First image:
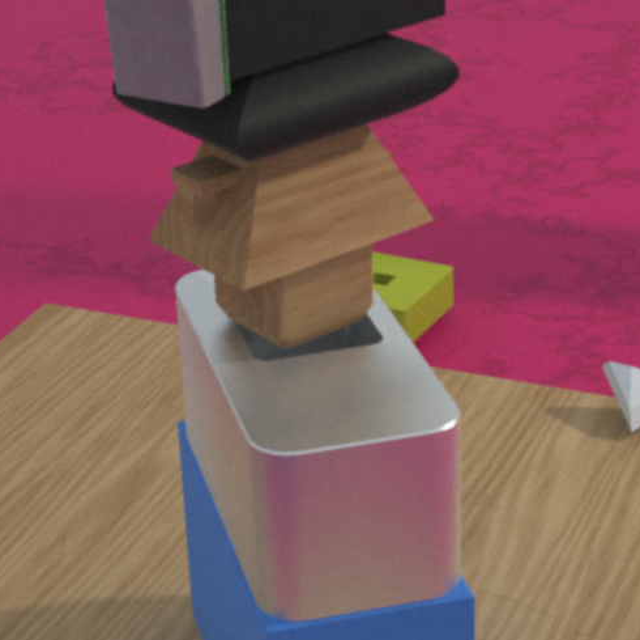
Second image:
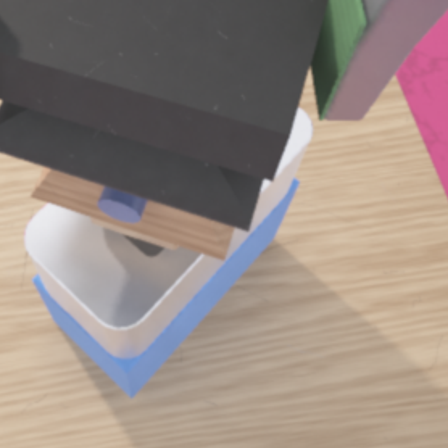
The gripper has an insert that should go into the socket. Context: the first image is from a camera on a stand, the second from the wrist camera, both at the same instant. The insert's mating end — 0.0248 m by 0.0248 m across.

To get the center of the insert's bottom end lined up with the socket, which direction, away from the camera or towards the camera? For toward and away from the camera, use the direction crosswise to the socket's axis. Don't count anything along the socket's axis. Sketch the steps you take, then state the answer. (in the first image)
The first image: tip at [294, 317], socket at [304, 323]
The second image: tip at [147, 202], socket at [149, 194]
Let g be the gap along the axis, d the offset away from the first image's camera, and s the offset to the right in the first image
s ≈ -2.1 mm
In the first image it looks 1.4 mm out along the axis: 0.9 g + 0.45 d = 1.4
In the second image it looks -0.4 mm across the axis (right is positive): -0.84 d - 0.55 s = -0.4
Solving: g = 0.6 mm, d = 1.9 mm
Answer: Towards
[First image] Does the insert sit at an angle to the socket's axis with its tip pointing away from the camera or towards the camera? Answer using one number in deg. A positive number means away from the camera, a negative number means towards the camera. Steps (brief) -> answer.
Tip at [294, 317]
50 mm back along its center line: [284, 97]
If it were straight, that would be at [284, 97]
The difference has a component of 0.0 px towards the camera
At about 1.66 px/mm, that's 0.0 / 1.66 = 0.0 mm
Its back end leans asin(0.0 / 50) = 0° that way
Answer: 0
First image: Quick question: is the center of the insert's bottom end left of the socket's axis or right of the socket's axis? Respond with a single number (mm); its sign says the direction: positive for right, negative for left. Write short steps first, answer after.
Tip at [294, 317], socket at [304, 323]
Gap along the axis ≈ 0.7 mm
Pushed straight in, it lands at [294, 320]
Its miss has a component of 9.8 px left
Scale that way ≈ 4.66 px/mm
Offset = 9.8 / 4.66 = 2.1 mm
Answer: -2.1
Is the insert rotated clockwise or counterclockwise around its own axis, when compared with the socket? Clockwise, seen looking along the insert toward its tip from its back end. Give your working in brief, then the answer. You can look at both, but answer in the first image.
Across its tip, its midline runs from [255, 332] to [332, 303]
Matched to the socket, that would run from [246, 325] to [341, 310]
So it's rolled about 24° counterclockwise
Answer: Counterclockwise
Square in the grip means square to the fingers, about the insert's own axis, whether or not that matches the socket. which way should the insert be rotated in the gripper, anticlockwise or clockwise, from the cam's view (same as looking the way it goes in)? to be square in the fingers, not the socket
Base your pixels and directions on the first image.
anticlockwise
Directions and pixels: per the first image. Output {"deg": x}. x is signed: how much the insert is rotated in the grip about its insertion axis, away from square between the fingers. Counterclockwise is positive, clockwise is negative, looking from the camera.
{"deg": -20}
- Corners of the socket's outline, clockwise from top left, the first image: [226, 306], [349, 287], [386, 342], [256, 362]
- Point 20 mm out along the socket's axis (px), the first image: [301, 238]
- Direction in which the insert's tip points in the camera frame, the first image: [0.08, 0.89, 0.46]
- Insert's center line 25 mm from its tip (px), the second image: [147, 160]
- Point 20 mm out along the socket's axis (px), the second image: [148, 161]
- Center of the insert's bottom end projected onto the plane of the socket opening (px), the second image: [147, 203]
